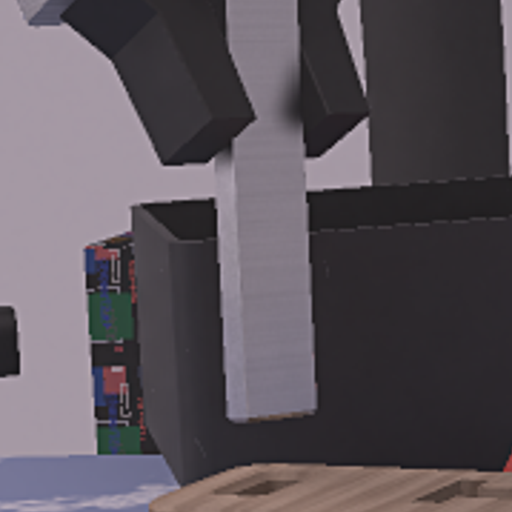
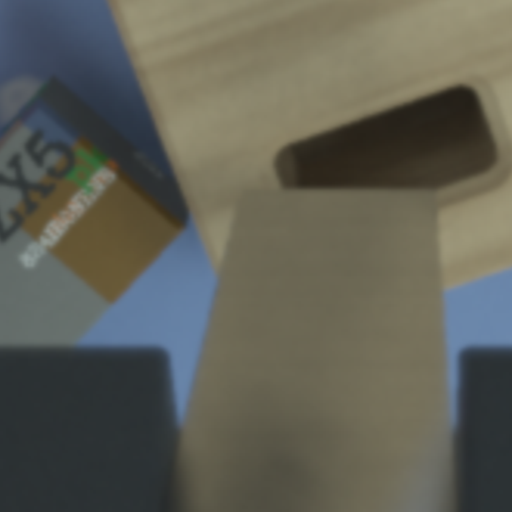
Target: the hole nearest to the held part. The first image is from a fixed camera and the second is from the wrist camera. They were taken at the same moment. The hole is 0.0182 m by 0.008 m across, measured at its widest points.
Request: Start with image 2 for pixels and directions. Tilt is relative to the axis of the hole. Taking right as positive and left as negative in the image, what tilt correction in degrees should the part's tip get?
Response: -3°
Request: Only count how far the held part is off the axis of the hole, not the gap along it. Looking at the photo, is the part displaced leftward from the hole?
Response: Yes
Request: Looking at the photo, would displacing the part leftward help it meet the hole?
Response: No
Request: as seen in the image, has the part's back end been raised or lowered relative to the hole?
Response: it's been lowered.
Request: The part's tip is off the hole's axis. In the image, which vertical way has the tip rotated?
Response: Up
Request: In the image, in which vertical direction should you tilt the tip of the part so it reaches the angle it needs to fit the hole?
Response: Down
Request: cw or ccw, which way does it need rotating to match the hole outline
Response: ccw
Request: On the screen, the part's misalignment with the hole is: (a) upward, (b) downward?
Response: (b) downward
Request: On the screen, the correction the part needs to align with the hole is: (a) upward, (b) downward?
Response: (a) upward
